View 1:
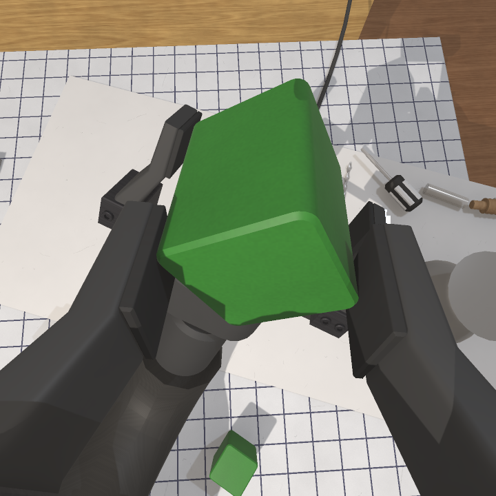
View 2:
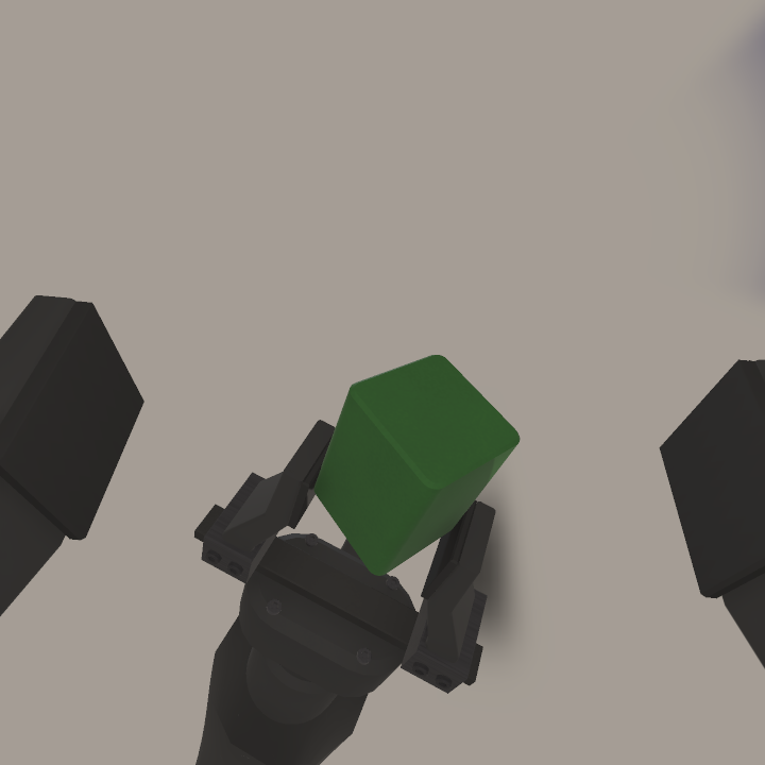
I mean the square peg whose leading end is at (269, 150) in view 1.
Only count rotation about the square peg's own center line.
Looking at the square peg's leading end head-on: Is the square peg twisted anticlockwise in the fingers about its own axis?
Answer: no

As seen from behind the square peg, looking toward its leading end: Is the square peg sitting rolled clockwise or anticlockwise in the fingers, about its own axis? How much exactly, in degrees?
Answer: anticlockwise, 30°

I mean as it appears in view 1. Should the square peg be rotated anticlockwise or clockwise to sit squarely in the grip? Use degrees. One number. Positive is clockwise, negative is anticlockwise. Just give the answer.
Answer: 30
